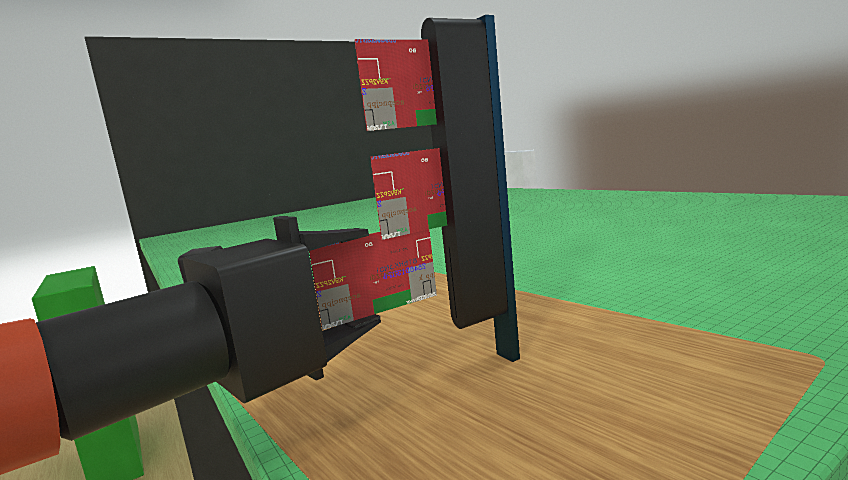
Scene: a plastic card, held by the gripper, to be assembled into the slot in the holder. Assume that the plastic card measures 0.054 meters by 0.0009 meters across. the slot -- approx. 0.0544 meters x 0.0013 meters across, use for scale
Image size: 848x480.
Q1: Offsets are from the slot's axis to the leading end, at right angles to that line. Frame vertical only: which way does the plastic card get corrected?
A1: Toward the bottom

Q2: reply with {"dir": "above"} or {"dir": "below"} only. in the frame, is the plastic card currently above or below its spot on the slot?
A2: {"dir": "above"}

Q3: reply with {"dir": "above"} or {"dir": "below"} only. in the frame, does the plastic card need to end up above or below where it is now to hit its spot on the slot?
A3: {"dir": "below"}

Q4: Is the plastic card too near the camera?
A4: Yes

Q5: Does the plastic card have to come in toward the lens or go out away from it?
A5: out
